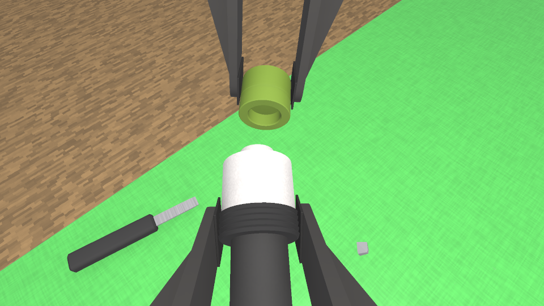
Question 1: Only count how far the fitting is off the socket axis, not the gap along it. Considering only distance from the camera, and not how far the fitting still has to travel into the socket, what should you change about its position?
Move it farther from the camera
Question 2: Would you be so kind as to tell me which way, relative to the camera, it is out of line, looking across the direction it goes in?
Toward the camera
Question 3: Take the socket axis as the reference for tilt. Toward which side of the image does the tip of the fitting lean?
Left
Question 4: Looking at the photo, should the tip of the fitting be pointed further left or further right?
It should be pointed further right.
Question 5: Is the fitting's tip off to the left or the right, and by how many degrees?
The left, 5°
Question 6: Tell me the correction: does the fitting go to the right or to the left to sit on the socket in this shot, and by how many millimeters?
To the right, 2.2 millimeters
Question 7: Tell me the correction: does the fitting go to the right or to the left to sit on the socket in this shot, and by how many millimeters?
To the right, 2.2 millimeters
